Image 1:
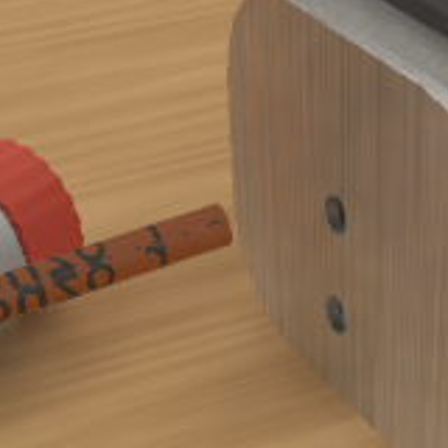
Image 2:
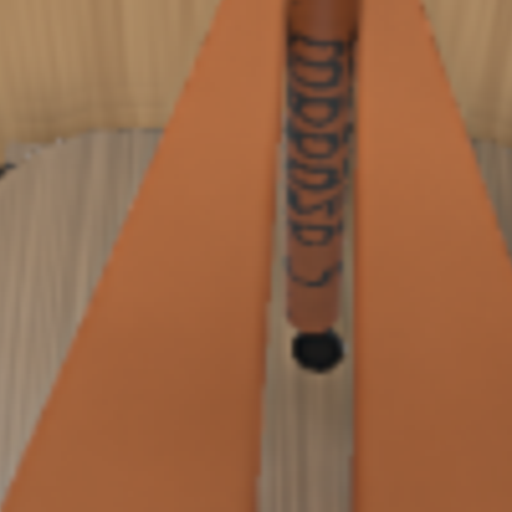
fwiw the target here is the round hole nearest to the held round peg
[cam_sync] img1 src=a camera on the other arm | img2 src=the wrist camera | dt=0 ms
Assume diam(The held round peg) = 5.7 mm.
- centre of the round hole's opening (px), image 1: (335,214)
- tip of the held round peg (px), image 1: (222,224)
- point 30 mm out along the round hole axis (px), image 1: (131,268)
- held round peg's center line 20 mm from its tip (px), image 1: (81,271)
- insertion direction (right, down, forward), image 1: [0.90, -0.28, 0.33]
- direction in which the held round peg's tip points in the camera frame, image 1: [0.89, -0.34, 0.30]
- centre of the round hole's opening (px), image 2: (318,349)
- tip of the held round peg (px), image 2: (311,309)
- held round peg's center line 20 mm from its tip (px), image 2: (315,201)
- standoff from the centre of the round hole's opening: 17.5 mm
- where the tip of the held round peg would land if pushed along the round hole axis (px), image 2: (306,378)
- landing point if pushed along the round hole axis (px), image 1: (340,194)
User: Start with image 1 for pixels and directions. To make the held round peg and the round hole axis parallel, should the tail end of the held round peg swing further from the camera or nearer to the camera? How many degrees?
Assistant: 1° nearer
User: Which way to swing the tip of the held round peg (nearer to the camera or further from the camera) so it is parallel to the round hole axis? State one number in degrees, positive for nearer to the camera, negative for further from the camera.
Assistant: -1
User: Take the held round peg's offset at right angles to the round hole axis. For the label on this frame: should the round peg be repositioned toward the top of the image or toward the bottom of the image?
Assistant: Bottom
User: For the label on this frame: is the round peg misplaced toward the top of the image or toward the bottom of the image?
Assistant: Top
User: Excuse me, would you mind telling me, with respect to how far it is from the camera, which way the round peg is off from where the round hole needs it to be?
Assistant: Too near the camera
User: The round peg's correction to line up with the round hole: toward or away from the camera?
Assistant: Away
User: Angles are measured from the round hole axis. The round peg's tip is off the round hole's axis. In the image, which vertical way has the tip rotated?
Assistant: Up
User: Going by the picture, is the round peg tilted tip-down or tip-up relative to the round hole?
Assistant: tip-up
